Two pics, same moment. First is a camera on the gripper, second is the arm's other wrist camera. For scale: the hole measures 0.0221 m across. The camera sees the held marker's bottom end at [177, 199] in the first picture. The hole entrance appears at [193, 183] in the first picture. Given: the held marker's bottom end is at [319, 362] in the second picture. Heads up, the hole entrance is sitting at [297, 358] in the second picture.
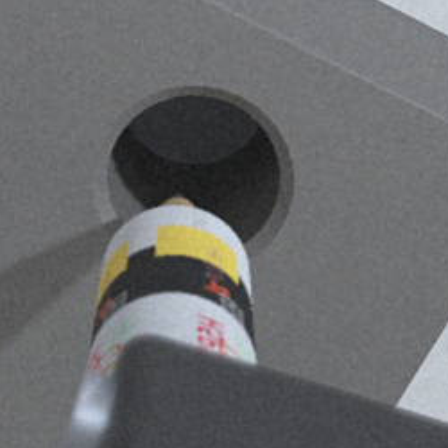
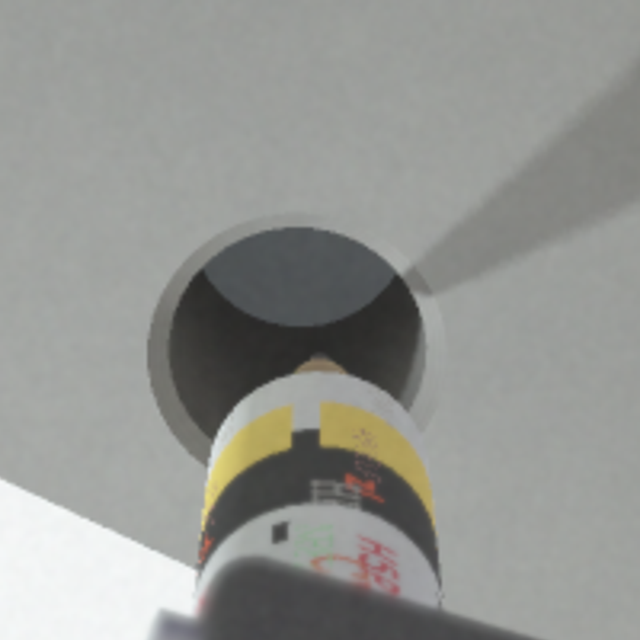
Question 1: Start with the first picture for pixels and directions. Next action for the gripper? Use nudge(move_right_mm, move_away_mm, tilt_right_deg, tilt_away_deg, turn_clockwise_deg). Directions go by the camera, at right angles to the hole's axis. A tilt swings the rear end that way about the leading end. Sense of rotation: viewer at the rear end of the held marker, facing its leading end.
nudge(1.9, -1.0, 0, 0, 0)
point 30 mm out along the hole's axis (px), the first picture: [192, 271]
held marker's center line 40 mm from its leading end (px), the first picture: [173, 328]
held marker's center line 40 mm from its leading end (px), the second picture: [318, 555]
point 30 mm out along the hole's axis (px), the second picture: [293, 491]
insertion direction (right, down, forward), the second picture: [0.03, -0.37, 0.93]
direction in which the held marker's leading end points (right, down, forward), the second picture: [0.04, -0.38, 0.93]
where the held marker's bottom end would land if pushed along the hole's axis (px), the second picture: [319, 347]
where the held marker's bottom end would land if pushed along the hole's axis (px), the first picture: [178, 190]

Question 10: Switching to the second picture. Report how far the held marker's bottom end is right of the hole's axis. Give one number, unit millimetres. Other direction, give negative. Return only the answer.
1.9

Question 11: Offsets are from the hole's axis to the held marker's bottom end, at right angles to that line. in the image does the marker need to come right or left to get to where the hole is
left

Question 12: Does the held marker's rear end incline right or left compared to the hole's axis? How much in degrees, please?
left, 0.1°
